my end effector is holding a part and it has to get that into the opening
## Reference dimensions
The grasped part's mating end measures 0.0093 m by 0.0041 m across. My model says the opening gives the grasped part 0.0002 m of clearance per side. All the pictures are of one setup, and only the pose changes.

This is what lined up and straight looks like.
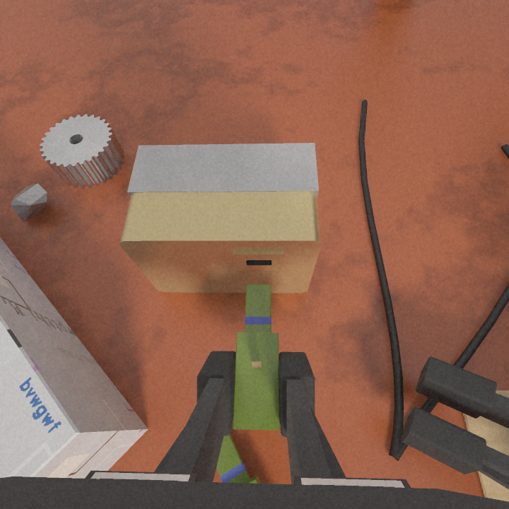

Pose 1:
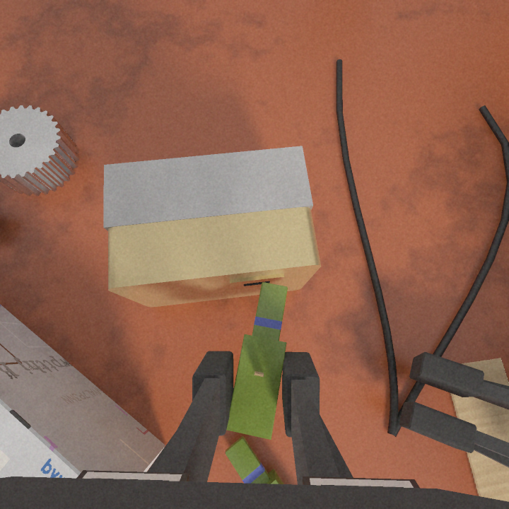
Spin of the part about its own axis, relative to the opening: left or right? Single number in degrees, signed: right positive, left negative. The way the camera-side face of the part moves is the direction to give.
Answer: -2.6
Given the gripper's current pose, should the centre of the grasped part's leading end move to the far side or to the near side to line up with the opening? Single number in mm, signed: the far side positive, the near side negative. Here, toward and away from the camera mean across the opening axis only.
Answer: 6.9
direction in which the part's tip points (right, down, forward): [0.19, -0.95, 0.26]

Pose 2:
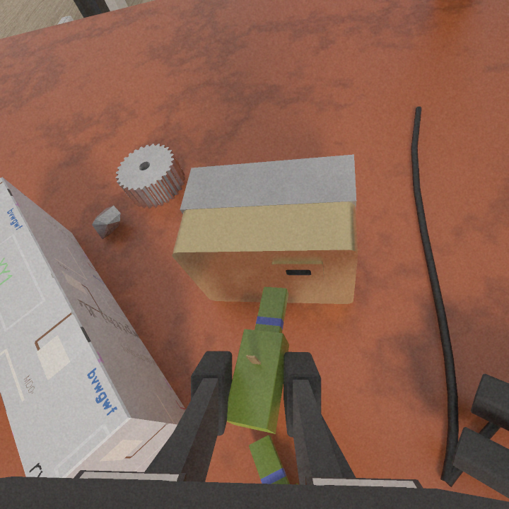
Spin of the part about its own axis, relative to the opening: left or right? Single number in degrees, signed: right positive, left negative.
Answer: -3.4
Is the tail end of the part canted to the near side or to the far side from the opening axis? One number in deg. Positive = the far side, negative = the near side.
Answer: -2.5
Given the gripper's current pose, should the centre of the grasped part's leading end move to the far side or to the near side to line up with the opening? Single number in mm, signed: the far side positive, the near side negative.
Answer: 3.8
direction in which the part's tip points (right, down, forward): [0.21, -0.84, 0.51]

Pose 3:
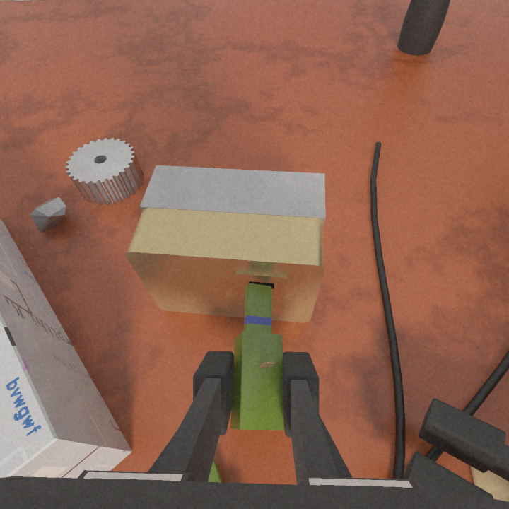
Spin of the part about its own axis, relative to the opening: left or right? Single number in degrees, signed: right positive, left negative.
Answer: 19.2
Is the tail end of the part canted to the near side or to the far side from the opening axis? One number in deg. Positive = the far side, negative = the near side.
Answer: 6.3
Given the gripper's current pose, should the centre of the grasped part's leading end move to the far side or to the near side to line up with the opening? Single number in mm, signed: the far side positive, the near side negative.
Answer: 3.2
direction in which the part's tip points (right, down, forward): [0.02, -0.89, 0.46]

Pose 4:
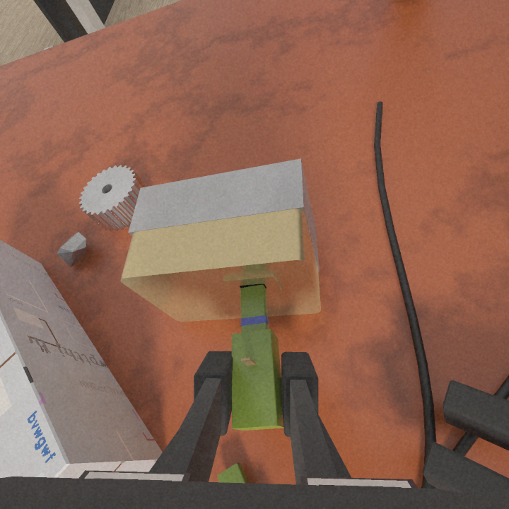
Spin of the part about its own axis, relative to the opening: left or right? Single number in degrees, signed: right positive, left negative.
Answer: 0.1
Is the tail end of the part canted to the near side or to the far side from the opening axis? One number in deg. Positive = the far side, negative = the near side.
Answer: -1.3
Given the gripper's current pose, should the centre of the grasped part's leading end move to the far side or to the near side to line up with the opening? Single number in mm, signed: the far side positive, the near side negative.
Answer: 0.0
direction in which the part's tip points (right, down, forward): [-0.04, -0.85, 0.52]

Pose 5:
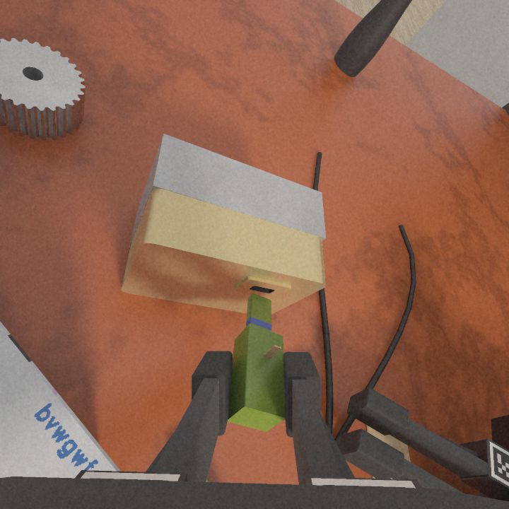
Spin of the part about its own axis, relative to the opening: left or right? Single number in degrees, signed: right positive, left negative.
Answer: 1.0
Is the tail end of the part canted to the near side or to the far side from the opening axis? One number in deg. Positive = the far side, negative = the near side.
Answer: -21.9
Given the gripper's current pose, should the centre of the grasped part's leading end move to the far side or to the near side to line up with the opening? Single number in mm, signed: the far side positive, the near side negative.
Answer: -1.7
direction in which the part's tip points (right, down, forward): [0.04, -0.66, 0.75]

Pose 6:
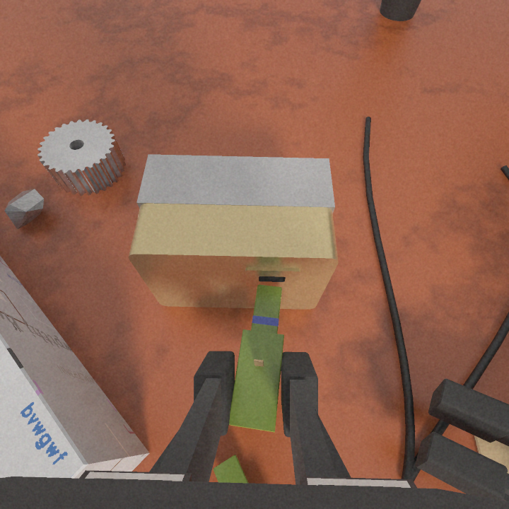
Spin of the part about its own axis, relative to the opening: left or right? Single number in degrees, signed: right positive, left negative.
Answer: -2.8
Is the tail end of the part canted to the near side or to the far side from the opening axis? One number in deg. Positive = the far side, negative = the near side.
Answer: -0.4
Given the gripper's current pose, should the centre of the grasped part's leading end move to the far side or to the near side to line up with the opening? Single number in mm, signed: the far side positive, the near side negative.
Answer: -1.6
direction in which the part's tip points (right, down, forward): [0.14, -0.87, 0.48]

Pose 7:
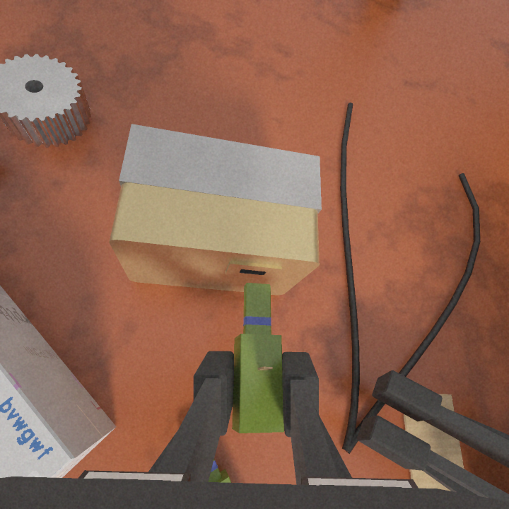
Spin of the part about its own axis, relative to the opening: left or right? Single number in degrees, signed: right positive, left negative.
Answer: 2.4
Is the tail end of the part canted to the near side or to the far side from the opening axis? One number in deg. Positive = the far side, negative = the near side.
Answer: -1.2
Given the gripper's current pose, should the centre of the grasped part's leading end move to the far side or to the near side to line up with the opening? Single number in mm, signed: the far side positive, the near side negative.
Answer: 4.4
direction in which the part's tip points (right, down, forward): [0.00, -0.93, 0.38]
